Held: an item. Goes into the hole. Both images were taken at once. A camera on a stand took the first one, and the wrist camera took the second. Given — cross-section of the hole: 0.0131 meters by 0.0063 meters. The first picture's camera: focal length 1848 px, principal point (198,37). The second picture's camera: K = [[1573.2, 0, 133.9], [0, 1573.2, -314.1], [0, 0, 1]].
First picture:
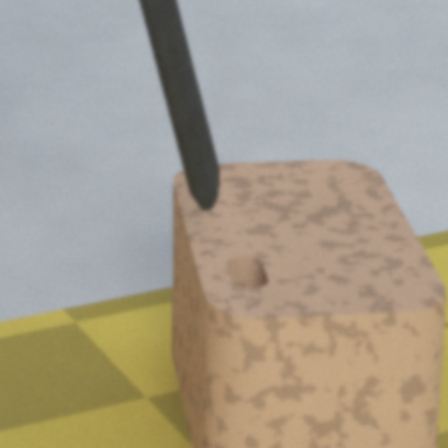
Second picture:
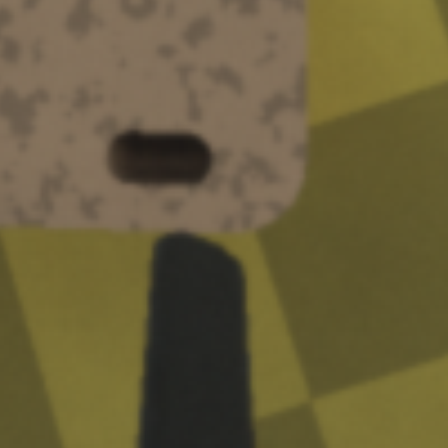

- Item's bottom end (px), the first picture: (210,202)
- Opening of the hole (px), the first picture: (247,271)
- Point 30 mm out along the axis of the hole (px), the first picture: (251,109)
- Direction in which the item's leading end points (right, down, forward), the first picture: [0.23, 0.91, 0.36]
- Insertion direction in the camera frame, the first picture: [-0.01, 0.95, 0.31]
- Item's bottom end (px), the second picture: (198,246)
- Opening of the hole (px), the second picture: (159,158)
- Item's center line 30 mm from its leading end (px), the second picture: (197,387)
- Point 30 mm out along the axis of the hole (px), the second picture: (141,193)
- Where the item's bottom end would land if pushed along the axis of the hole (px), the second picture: (203,223)
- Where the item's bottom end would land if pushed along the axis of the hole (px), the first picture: (209,287)
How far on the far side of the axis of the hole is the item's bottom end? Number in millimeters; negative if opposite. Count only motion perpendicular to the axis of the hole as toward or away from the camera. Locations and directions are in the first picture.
-6
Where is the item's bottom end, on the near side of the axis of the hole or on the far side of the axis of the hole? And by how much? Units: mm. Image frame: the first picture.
Near side, 6 mm
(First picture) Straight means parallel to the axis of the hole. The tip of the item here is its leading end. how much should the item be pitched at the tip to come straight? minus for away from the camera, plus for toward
+4°
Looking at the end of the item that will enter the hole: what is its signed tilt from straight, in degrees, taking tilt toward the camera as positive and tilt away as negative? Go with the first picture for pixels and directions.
-4°
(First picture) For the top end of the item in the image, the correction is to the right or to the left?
right
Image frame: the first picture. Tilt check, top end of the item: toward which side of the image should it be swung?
Right
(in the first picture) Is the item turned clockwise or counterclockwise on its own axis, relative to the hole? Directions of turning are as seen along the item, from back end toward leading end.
Clockwise
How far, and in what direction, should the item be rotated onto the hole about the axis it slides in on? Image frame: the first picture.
21 degrees counterclockwise
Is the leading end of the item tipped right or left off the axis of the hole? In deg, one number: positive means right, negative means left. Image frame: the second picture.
-2
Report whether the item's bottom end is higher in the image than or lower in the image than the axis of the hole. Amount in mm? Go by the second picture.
Lower, 8 mm
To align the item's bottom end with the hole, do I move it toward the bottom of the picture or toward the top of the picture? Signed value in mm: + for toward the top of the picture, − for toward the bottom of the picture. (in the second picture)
8
